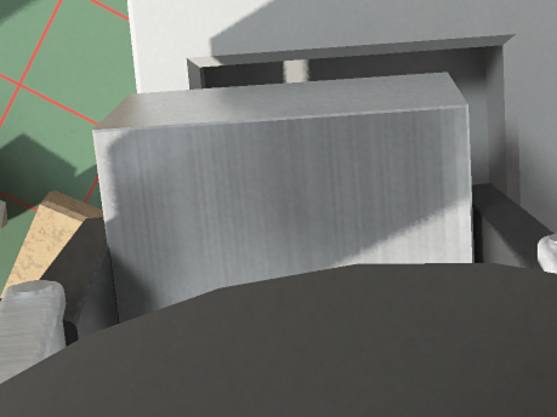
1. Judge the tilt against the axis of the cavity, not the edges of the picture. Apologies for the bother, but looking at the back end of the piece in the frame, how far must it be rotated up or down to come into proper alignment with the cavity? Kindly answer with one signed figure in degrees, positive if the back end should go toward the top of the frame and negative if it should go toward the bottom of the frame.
+2°

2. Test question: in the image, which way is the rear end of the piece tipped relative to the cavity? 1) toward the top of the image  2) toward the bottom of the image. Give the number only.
2

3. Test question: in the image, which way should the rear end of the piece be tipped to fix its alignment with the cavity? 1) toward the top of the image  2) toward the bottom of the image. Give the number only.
1

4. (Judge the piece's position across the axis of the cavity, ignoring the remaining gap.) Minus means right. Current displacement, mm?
12 mm

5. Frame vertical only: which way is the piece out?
Toward the bottom

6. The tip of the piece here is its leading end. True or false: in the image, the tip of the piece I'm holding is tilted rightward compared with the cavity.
True

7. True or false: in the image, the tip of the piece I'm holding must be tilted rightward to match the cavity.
False

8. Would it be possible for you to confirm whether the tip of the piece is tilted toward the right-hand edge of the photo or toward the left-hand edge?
It is tilted toward the right-hand edge.
